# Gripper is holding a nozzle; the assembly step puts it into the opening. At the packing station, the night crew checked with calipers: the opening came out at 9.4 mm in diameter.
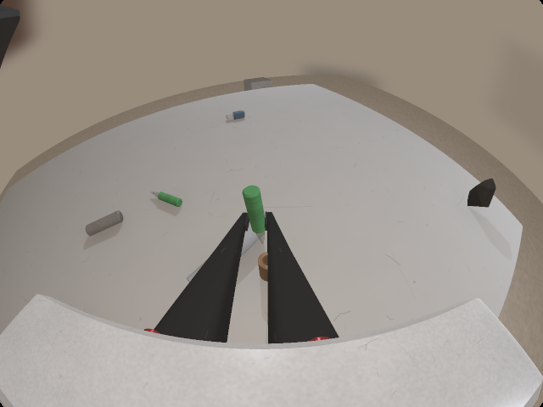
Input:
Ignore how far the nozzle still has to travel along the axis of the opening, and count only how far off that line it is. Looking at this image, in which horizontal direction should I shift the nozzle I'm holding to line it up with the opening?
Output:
To the right.
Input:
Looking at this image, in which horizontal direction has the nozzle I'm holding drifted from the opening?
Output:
To the left.
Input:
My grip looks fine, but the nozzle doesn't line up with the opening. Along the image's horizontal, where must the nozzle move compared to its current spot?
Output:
To the right of it.
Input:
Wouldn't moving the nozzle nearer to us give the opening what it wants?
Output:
Yes
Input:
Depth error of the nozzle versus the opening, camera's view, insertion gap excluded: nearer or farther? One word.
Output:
farther
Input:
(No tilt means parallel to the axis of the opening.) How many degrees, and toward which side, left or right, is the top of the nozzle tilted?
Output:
5 degrees, left
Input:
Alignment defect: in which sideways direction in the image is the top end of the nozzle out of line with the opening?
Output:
Left
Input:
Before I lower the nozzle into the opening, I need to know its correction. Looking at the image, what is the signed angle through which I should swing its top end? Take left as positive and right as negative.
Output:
-5°
